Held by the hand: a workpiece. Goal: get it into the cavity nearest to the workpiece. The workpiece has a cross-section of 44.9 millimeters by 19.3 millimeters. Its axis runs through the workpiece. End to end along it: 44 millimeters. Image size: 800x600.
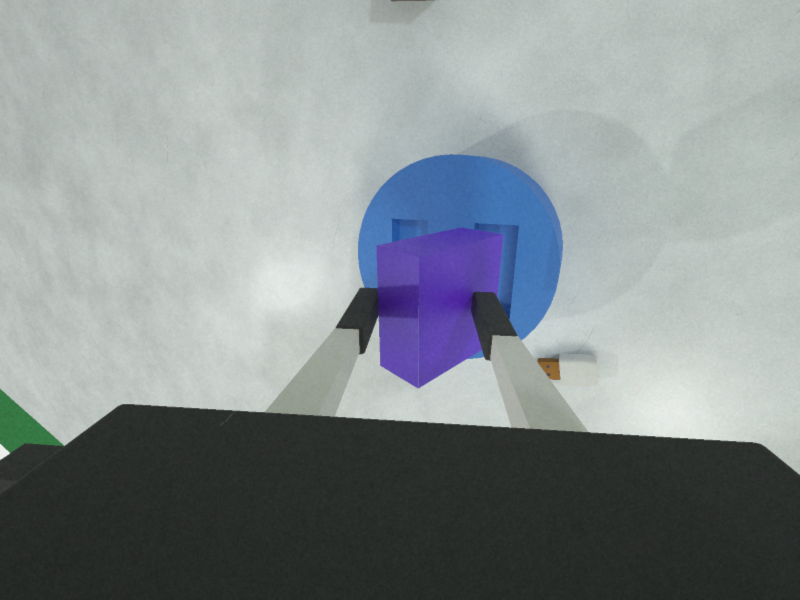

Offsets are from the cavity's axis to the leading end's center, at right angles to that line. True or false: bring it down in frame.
True

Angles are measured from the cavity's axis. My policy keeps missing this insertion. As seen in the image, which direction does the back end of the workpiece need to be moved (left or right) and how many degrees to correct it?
Right, 22 degrees

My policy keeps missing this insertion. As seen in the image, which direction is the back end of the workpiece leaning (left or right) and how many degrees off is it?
Left, 22 degrees
